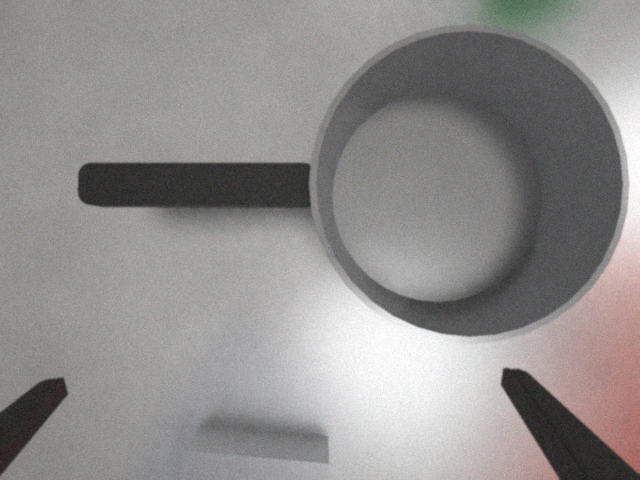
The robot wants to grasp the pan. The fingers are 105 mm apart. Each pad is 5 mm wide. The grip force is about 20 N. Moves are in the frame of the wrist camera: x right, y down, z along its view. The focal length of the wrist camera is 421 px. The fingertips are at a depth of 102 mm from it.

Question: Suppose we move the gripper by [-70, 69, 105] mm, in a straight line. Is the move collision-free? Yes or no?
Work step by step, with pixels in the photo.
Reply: Path of the gripper's tip: [283, 380] to [158, 450]
Height above the table: 172 mm to 66 mm
Nothing is in the way.
Answer: Yes

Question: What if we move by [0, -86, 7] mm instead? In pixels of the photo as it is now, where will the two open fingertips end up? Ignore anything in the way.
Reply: [83, 43] and [489, 33]

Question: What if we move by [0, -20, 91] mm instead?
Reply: [186, 272] and [415, 266]

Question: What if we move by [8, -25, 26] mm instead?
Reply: [145, 273] and [490, 265]

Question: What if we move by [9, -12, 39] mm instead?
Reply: [163, 309] and [477, 302]
